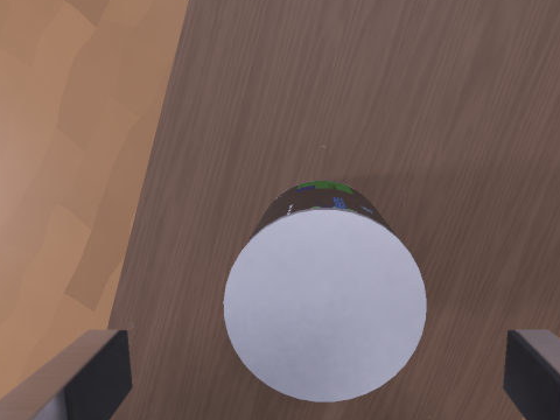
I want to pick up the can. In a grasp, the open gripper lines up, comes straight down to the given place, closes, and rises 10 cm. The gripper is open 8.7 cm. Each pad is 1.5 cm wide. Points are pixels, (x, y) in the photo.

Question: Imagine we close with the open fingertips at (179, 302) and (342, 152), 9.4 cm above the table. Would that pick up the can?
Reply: No.
